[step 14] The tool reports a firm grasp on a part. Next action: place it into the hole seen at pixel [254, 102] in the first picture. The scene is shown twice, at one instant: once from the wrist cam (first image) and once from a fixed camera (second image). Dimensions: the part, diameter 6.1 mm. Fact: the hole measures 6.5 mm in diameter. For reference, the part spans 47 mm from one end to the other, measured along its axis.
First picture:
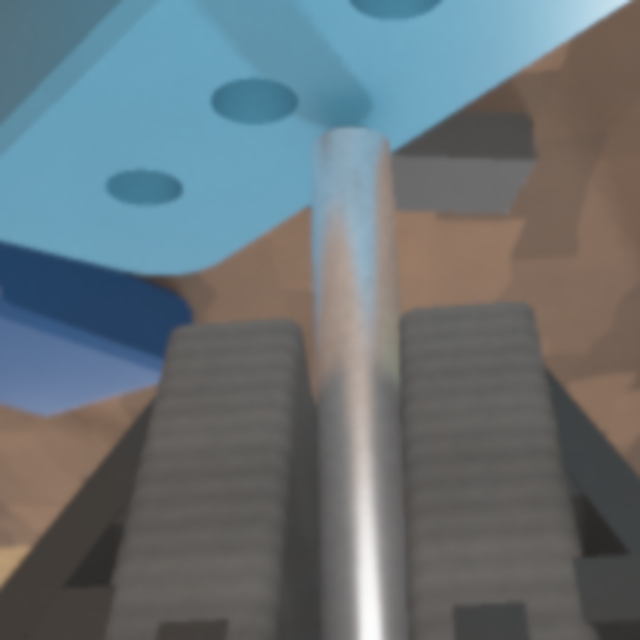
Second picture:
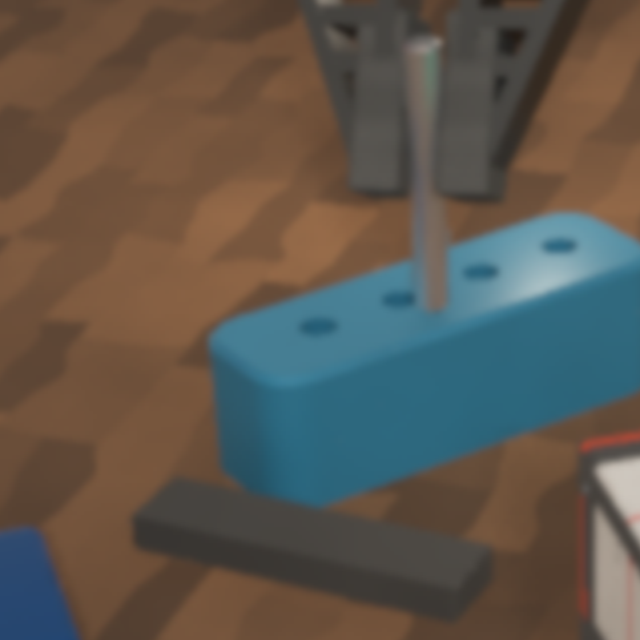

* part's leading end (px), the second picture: (432, 306)
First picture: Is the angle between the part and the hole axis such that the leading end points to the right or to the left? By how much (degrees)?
0°
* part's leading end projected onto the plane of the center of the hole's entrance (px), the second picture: (432, 313)
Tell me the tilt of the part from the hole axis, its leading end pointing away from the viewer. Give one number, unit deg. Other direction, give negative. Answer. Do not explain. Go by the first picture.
0
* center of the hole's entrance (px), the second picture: (400, 299)
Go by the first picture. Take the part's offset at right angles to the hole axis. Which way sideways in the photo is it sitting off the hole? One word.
right
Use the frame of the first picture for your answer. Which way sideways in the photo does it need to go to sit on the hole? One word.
left
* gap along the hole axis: 1.3 mm
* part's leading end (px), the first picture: (350, 141)
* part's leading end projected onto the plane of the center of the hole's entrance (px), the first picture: (349, 126)
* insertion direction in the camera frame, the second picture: [0.09, 0.84, 0.53]
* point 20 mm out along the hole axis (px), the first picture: (250, 366)
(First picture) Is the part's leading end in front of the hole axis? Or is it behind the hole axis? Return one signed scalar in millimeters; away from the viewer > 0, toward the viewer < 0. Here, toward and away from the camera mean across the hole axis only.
3.8
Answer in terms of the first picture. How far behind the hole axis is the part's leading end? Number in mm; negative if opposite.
3.8
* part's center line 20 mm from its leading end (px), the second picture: (427, 196)
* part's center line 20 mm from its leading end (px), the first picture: (361, 401)
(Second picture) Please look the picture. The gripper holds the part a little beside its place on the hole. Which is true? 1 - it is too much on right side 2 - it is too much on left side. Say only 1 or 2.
1
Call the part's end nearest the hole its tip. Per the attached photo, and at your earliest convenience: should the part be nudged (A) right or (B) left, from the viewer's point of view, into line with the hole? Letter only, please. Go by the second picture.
B
